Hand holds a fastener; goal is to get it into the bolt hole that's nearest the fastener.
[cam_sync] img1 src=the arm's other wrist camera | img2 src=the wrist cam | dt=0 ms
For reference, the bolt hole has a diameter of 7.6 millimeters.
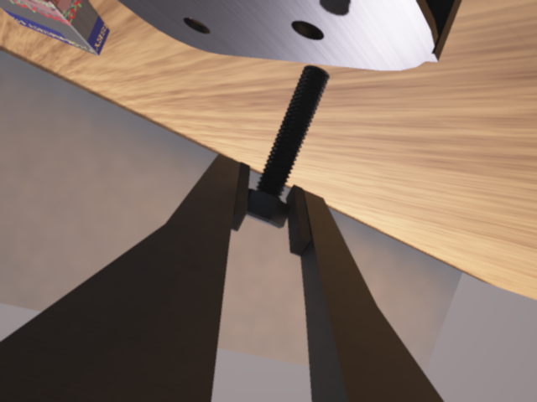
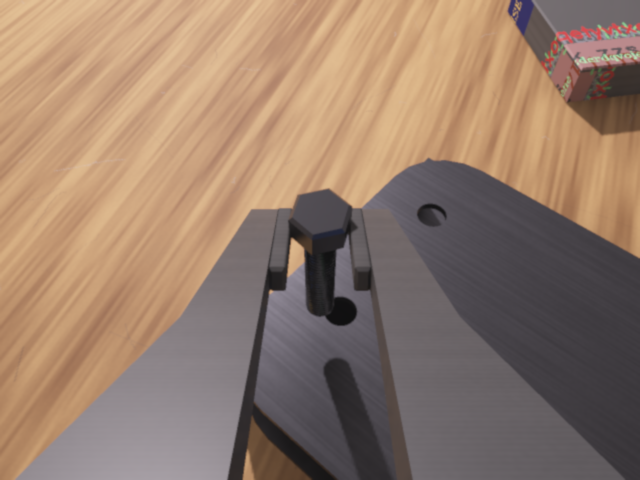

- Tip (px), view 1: [316, 71]
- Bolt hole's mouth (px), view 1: [307, 30]
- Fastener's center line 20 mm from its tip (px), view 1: [281, 160]
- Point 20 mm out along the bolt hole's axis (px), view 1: [272, 116]
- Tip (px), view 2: [319, 304]
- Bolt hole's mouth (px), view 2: [340, 311]
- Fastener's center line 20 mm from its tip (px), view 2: [320, 254]
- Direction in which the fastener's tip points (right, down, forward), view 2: [0.00, 0.55, 0.83]
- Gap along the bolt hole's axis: 8.3 mm
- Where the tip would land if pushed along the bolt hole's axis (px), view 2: [319, 322]
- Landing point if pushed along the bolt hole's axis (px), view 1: [331, 35]
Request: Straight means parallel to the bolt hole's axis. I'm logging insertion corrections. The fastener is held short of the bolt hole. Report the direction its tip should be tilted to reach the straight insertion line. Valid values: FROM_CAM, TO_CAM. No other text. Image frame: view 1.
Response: TO_CAM
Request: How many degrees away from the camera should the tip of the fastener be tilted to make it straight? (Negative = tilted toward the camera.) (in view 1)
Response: -2°
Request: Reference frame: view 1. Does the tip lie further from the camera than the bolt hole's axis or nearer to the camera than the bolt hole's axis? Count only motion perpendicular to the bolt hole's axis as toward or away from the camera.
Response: Nearer
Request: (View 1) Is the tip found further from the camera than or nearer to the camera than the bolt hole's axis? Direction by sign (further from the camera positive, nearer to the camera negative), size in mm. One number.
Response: -2.2
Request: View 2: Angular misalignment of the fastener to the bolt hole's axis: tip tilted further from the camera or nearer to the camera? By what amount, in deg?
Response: 2° further
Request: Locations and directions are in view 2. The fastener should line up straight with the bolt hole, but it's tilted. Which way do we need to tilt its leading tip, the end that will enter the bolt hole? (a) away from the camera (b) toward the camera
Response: b
